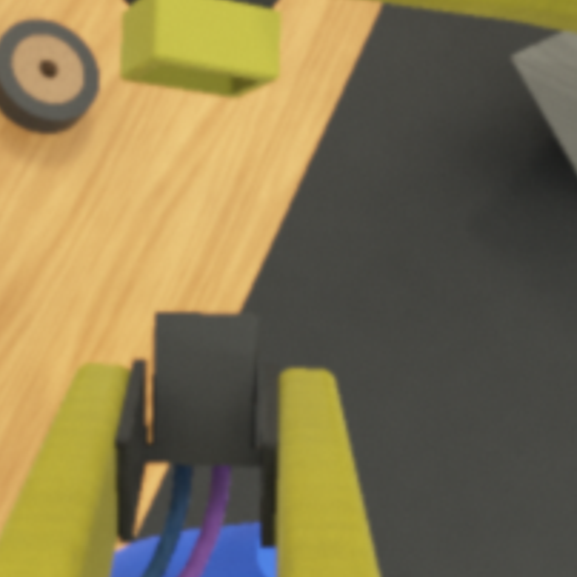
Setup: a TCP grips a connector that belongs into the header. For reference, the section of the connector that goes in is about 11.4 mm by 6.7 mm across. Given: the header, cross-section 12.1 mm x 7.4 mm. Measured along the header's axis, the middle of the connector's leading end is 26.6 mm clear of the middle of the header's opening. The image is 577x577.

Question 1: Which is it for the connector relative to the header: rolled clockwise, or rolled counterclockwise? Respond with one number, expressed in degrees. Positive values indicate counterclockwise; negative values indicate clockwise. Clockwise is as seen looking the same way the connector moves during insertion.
28
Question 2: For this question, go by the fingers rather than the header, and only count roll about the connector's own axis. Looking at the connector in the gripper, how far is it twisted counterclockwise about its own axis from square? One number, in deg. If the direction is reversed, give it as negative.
0
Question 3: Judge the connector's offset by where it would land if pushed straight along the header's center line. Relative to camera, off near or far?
Near
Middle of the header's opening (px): (199, 80)
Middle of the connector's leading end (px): (207, 314)
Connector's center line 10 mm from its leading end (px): (204, 404)
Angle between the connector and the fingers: 61°
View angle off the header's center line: 75°
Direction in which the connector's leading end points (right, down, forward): [0.03, -1.00, 0.02]
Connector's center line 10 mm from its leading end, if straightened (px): (204, 404)
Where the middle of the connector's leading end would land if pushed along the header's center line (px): (214, 75)
